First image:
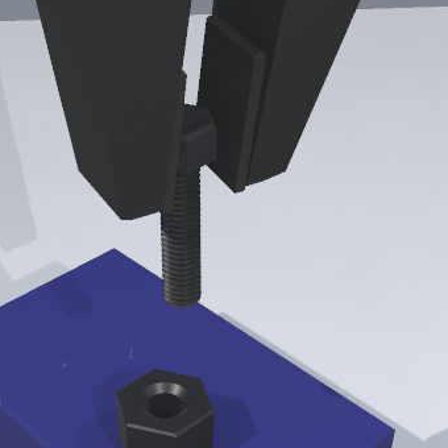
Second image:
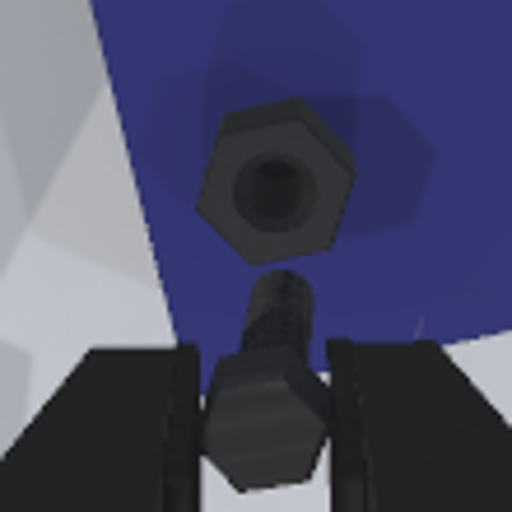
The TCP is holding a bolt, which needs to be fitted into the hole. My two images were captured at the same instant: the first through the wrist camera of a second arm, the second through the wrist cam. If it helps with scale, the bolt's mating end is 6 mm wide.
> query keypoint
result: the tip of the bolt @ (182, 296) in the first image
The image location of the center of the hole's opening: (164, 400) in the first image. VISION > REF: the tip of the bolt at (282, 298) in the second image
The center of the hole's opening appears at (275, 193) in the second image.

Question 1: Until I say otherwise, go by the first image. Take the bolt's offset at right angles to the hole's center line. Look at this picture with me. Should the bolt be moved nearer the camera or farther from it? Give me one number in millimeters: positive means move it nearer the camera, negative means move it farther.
-3 mm

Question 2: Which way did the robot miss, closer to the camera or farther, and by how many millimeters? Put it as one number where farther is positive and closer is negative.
-3 mm

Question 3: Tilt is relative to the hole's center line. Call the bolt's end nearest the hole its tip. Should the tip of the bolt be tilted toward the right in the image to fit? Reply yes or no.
no

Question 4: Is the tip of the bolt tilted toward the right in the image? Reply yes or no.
yes

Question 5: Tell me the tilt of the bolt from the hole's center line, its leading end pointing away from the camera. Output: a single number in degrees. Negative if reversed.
1

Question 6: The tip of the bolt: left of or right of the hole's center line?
right

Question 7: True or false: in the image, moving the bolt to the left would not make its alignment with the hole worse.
True

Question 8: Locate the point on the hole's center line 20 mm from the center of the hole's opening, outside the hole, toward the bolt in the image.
(164, 308)

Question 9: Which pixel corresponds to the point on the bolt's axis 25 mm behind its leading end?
(179, 156)

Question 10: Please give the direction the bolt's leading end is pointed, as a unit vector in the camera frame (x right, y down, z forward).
[0.04, 0.75, 0.66]

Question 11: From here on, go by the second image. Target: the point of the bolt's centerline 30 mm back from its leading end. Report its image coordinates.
(262, 430)

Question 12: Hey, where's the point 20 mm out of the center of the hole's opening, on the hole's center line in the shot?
(271, 248)

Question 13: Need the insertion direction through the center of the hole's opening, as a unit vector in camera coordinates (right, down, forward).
[0.04, -0.12, 0.99]

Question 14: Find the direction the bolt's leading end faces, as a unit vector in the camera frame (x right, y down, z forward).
[0.07, -0.12, 0.99]

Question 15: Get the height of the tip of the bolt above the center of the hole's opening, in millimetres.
24 mm

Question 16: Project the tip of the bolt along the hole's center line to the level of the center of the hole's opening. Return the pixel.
(285, 225)

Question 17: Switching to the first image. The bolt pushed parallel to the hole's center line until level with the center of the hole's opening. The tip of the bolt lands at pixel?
(180, 410)

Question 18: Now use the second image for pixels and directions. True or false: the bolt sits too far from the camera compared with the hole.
True

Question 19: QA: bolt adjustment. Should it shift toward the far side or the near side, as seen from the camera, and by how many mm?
Near side, 3 mm

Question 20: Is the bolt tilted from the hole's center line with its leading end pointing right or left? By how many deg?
right, 2°

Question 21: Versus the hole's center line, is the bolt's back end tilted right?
no
